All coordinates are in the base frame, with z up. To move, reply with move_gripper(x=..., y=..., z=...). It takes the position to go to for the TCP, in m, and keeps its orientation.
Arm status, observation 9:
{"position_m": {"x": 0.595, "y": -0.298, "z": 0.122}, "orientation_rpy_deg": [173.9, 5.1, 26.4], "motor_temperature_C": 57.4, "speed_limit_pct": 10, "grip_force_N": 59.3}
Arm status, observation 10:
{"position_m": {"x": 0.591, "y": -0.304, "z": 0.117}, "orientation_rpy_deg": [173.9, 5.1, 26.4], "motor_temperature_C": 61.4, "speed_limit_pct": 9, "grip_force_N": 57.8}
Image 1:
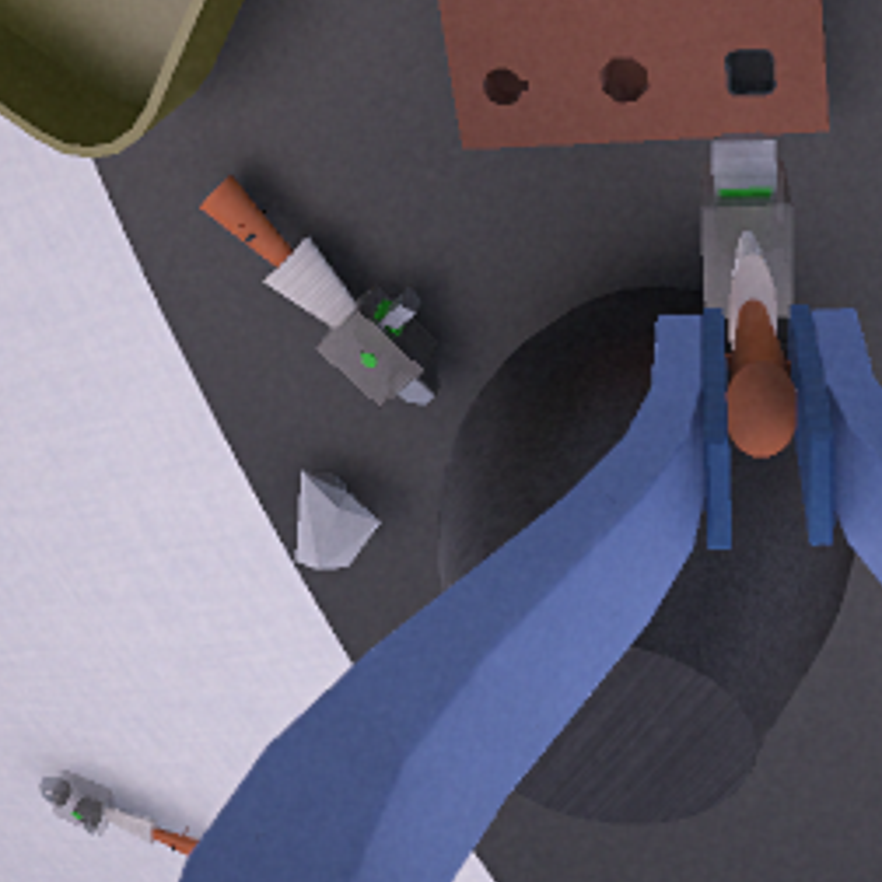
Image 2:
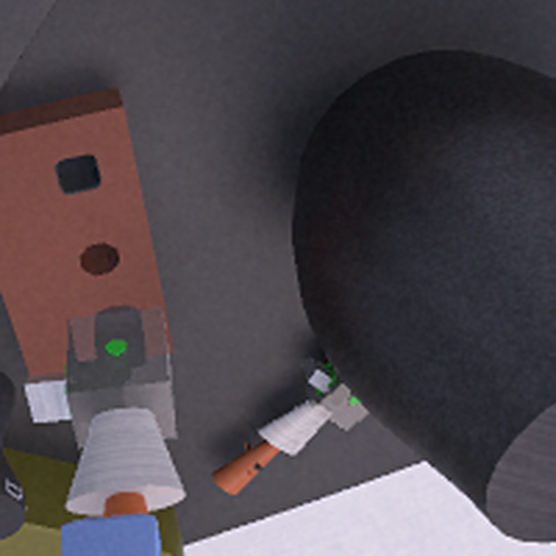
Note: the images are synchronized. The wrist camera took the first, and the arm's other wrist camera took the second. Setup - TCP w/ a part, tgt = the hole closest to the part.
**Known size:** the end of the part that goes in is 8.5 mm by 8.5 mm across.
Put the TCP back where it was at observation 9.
move_gripper(x=0.595, y=-0.298, z=0.122)

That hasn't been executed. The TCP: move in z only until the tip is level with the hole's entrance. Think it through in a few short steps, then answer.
Now at {"x": 0.591, "y": -0.304, "z": 0.117}
Move by {"x": 0.000, "y": 0.000, "z": -0.051}
x: 0.591 + 0.000 = 0.591
y: -0.304 + 0.000 = -0.304
z: 0.117 - 0.051 = 0.066
=> move_gripper(x=0.591, y=-0.304, z=0.066)
